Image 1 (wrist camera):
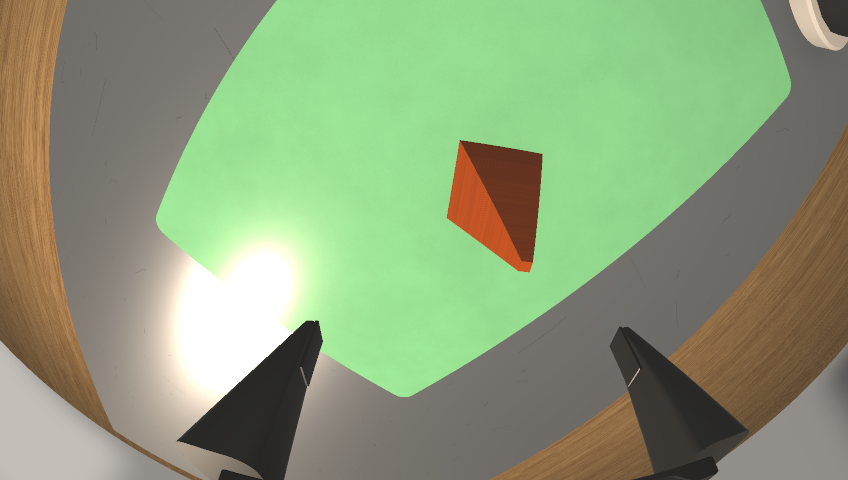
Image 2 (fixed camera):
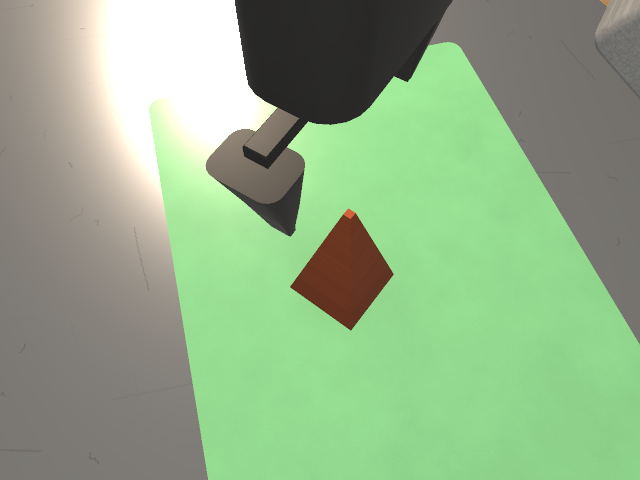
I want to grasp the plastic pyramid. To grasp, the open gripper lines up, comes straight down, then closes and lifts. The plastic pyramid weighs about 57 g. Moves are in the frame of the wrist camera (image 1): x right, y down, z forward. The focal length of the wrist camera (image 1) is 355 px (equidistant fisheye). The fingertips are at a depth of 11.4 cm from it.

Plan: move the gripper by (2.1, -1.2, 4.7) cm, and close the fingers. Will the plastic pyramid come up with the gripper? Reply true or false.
false

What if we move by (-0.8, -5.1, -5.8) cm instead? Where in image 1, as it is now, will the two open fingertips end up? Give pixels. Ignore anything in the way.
(199, 131) and (717, 163)

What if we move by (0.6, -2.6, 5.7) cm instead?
(365, 249) and (572, 257)

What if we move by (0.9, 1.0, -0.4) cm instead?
(346, 365) and (636, 363)

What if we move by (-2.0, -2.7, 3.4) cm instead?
(297, 248) and (536, 259)

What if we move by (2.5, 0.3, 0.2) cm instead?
(395, 339) and (661, 335)

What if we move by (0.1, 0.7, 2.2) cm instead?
(340, 335) and (590, 340)

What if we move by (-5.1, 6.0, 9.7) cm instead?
(293, 377) and (452, 390)

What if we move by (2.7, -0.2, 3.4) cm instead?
(404, 307) and (626, 309)
